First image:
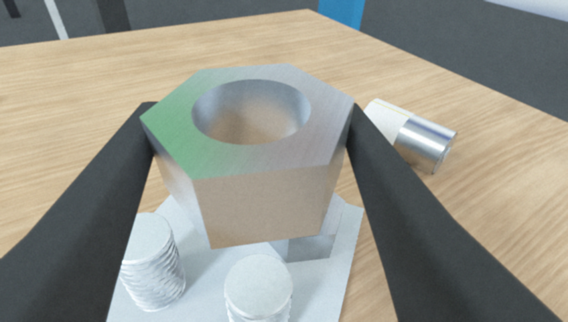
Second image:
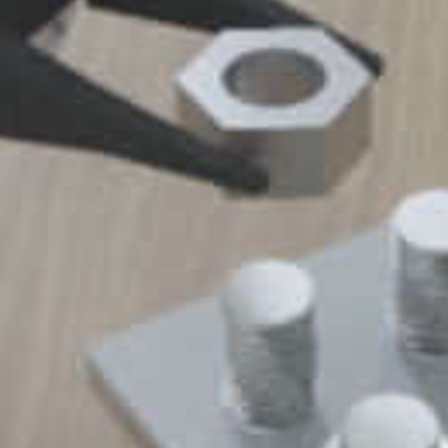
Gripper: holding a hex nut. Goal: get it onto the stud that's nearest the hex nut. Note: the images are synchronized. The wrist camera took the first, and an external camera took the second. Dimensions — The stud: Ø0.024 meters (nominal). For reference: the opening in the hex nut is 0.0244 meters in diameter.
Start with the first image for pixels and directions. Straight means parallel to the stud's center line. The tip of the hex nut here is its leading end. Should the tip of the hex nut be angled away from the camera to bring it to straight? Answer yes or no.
no
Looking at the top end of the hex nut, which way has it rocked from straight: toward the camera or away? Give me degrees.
Toward the camera, 2.0°
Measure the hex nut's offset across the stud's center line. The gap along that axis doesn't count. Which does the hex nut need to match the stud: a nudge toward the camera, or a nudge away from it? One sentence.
It needs a nudge toward the camera.
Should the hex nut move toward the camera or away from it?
toward
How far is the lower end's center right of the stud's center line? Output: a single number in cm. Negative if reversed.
0.0
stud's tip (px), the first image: (258, 282)
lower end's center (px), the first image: (257, 177)
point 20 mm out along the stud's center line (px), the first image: (258, 247)
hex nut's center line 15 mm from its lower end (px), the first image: (253, 128)
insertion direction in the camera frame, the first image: [-0.05, 0.76, 0.65]
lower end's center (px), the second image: (276, 150)
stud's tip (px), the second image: (268, 290)
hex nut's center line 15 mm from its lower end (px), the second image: (274, 97)
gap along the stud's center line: 4.6 cm
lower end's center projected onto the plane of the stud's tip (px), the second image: (280, 295)
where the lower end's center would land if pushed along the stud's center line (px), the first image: (257, 272)
